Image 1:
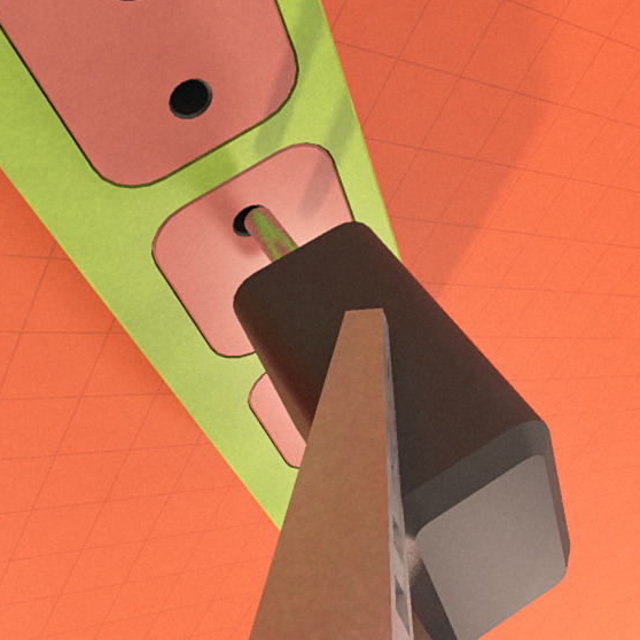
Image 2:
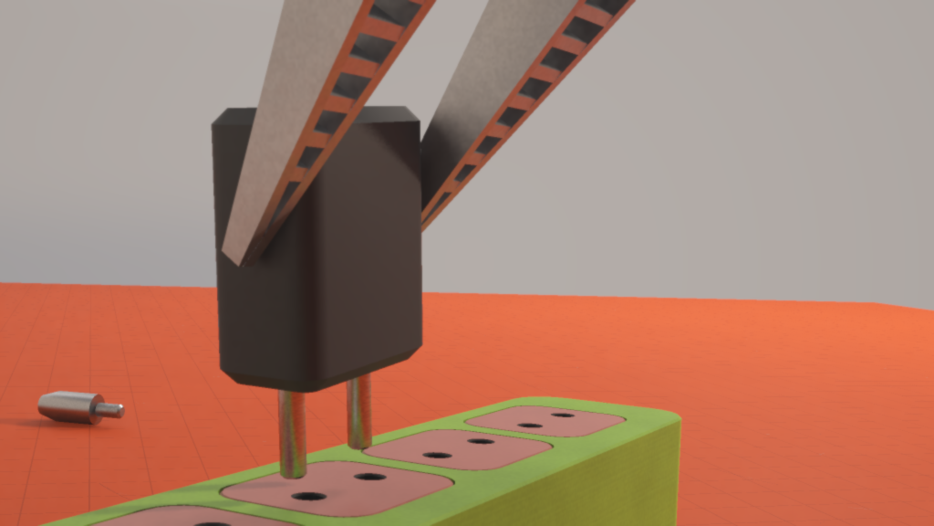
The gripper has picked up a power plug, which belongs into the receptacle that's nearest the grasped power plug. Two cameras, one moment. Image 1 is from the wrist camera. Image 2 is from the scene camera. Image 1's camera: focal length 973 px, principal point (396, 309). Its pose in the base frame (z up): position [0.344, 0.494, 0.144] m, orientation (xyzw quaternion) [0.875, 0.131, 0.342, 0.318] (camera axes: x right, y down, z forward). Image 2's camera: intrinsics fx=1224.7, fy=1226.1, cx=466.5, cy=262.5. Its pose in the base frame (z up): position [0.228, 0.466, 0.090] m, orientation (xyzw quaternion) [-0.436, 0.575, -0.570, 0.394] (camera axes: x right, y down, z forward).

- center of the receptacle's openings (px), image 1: (269, 259)
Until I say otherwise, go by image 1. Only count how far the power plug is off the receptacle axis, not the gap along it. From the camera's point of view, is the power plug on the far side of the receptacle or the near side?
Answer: The near side
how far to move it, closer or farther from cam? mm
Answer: farther, 4 mm
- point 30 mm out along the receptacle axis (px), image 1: (364, 391)
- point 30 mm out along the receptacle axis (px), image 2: (347, 313)
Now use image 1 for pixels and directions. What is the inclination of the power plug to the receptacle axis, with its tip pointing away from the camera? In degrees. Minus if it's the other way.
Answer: 6
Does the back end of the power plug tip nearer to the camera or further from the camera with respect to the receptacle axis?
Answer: nearer
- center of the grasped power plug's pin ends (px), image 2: (328, 461)
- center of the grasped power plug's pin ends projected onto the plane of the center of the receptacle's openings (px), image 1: (263, 242)
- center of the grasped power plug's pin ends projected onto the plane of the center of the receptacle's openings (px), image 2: (326, 490)
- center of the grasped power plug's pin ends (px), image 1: (277, 262)
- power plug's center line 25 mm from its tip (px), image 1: (354, 365)
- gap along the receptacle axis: 0.005 m
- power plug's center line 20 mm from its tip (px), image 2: (325, 345)
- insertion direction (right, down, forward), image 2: [-0.04, 1.00, 0.04]
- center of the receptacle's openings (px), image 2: (340, 486)
